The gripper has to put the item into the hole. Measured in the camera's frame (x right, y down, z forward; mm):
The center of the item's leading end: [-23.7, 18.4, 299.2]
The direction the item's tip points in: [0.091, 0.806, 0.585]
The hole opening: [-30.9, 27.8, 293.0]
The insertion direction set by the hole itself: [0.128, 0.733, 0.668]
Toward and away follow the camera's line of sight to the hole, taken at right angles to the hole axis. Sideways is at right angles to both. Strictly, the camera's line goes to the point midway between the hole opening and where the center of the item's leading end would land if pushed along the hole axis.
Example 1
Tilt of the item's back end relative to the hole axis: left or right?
right
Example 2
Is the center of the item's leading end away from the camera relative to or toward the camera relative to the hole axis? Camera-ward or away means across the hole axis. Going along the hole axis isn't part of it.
away
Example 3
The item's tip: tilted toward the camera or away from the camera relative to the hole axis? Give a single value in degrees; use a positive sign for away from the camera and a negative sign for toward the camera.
-6
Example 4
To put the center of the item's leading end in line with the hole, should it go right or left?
left
